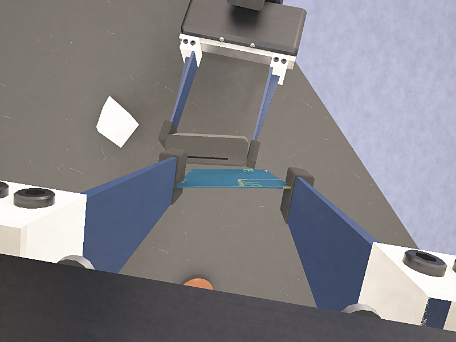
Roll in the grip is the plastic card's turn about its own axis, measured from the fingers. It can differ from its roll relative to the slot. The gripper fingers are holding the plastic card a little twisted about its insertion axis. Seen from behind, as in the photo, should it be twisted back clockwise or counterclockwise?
Clockwise
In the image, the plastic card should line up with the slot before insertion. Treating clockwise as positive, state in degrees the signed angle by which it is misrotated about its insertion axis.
-2.0°
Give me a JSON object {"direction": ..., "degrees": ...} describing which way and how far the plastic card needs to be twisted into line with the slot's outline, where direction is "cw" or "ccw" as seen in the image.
{"direction": "cw", "degrees": 2.0}
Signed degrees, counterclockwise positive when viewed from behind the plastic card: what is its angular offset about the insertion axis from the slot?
+2.0
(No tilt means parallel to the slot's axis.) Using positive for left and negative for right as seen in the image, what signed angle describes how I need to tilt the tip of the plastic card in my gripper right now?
-4.9°
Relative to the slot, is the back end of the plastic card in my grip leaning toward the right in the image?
Yes
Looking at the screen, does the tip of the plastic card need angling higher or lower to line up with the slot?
Higher
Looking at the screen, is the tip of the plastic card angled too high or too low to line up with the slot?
Too low
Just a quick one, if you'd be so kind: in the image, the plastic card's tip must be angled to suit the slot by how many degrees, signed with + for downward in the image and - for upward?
-4.4°
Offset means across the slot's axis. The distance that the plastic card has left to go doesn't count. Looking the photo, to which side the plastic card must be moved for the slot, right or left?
Left
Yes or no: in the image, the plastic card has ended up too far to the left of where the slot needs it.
No
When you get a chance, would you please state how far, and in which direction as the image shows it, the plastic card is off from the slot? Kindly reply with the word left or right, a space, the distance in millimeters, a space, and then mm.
right 30.9 mm
